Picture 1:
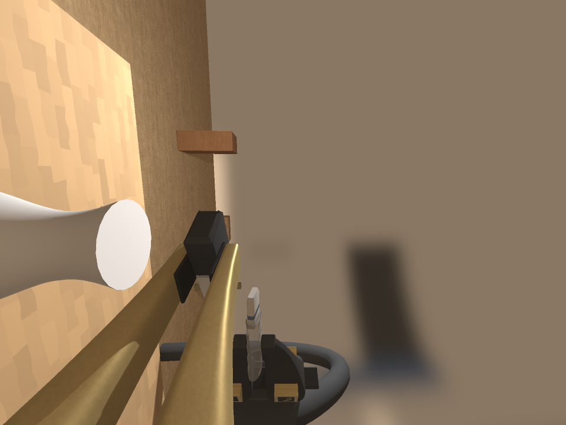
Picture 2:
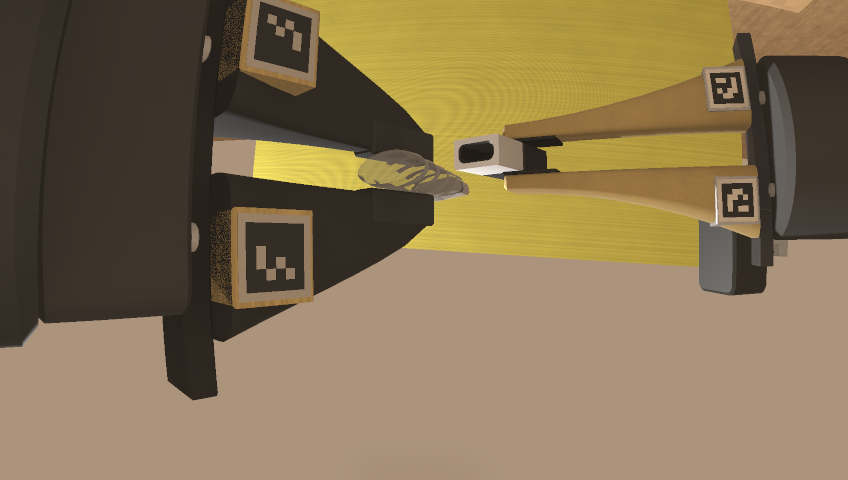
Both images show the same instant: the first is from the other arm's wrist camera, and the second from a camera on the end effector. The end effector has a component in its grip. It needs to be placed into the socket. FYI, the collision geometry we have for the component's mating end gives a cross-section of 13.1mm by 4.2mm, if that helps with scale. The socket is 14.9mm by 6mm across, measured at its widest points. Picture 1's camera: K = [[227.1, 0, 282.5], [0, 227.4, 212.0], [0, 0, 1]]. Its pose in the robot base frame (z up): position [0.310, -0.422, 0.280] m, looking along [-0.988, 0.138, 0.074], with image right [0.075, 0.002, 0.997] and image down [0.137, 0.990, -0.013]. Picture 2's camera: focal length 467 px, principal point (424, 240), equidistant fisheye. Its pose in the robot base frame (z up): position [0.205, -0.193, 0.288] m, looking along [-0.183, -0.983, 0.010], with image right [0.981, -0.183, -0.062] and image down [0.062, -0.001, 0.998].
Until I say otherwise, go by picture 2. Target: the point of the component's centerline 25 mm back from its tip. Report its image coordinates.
(431, 184)

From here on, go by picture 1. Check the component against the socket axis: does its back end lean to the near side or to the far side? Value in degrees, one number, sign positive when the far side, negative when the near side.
-20.7

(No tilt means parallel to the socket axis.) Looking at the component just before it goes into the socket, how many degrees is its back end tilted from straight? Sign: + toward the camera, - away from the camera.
+20.7°

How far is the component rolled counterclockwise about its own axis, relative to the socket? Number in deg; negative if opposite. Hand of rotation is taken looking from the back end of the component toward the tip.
9.6

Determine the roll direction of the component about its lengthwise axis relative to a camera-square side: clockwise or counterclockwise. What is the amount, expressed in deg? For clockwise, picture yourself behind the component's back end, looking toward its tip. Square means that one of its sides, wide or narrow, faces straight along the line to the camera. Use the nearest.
17.8° counterclockwise

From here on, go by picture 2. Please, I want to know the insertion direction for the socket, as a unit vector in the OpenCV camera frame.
[0.66, 0.00, 0.75]

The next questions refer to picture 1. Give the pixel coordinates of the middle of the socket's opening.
(220, 282)

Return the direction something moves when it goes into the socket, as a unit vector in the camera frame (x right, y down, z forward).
[0.01, -0.78, -0.62]

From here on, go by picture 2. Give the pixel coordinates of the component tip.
(453, 193)

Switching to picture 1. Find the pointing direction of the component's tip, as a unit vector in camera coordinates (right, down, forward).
[0.01, -0.96, -0.28]

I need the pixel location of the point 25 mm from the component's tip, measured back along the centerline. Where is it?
(254, 327)

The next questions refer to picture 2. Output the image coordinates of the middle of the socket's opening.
(475, 152)

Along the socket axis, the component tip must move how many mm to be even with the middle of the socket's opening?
12.4 mm

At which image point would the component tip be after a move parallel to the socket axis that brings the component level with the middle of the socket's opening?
(473, 195)

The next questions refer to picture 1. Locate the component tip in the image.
(252, 292)

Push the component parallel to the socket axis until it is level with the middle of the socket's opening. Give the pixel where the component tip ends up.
(251, 279)

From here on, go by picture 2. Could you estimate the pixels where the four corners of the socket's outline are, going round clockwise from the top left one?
(459, 147), (491, 141), (492, 157), (460, 162)

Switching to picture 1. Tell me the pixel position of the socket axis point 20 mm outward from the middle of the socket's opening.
(225, 301)

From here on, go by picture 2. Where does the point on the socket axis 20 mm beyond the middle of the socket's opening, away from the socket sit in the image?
(442, 143)

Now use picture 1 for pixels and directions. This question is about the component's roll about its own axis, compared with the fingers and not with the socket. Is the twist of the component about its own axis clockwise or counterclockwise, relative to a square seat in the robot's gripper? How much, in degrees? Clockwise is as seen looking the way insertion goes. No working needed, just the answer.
9.5° counterclockwise
